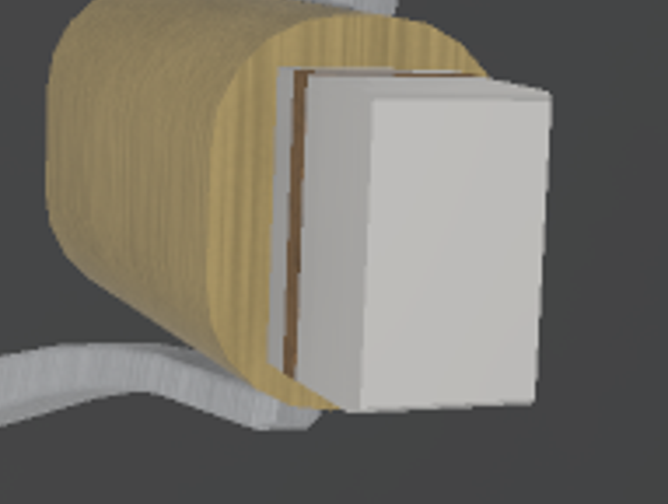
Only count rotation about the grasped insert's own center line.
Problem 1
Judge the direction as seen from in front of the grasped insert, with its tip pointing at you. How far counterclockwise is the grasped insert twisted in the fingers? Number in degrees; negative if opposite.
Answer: 9
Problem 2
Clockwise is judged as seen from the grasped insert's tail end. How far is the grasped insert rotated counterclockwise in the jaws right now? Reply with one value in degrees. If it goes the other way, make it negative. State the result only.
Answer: -9
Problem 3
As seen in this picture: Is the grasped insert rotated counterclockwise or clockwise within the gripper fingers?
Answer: Counterclockwise
